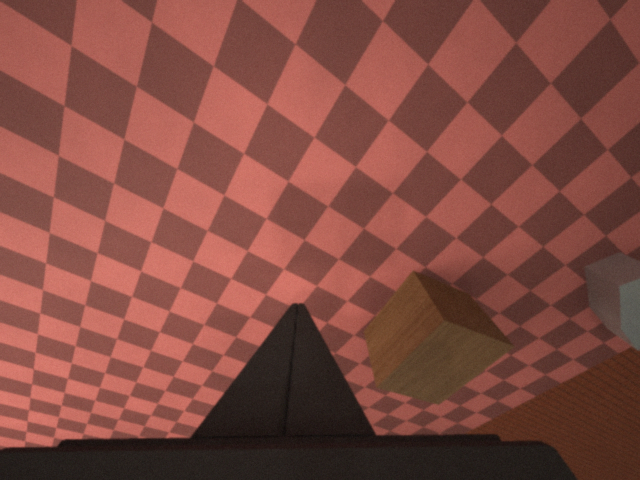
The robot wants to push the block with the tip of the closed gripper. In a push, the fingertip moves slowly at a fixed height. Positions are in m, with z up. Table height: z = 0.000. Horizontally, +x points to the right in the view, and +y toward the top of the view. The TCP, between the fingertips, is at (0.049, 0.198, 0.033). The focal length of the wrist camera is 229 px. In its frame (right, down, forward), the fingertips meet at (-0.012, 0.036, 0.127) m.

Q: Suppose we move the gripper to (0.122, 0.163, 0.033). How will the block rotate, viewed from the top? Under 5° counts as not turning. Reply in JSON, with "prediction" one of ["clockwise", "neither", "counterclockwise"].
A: {"prediction": "neither"}

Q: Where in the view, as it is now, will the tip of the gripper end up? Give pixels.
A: (417, 345)

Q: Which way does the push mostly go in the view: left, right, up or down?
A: right

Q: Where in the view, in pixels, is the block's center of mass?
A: (425, 337)

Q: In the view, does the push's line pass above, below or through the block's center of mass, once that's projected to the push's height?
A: Through it

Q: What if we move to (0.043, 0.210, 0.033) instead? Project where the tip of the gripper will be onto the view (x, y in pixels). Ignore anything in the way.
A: (285, 288)

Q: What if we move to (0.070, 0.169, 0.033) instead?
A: (334, 340)

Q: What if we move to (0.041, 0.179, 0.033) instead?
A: (286, 330)
